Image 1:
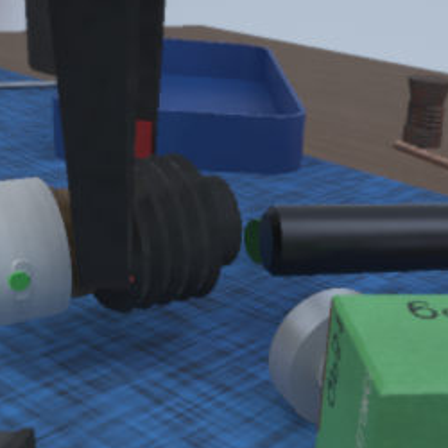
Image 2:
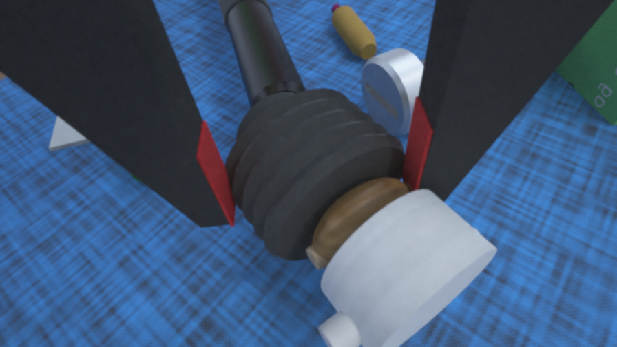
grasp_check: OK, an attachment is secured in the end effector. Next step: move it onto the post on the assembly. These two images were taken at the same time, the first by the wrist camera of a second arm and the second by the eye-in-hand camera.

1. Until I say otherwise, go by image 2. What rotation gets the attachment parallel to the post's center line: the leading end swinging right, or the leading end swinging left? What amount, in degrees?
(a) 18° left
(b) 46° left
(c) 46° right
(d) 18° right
d
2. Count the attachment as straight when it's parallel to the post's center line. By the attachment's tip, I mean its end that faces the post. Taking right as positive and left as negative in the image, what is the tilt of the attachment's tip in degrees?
-18°
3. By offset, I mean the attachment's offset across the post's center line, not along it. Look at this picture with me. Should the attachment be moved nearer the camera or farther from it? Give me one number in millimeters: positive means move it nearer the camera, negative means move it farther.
-5 mm
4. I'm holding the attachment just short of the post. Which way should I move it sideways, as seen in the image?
Right.
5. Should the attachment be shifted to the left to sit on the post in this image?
No
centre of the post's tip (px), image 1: [265, 241]
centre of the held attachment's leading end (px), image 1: [219, 220]
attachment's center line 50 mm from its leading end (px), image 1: [29, 249]
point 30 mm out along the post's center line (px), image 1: [151, 244]
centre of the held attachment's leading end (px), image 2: [273, 128]
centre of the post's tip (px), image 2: [282, 110]
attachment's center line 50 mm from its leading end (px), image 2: [392, 258]
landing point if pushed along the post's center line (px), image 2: [265, 103]
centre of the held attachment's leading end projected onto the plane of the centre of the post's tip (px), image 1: [262, 219]
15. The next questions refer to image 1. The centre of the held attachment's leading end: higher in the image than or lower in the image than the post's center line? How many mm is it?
higher, 6 mm
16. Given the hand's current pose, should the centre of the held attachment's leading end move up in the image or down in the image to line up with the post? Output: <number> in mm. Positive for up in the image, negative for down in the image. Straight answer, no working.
-6
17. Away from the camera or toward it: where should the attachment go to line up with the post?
Toward it
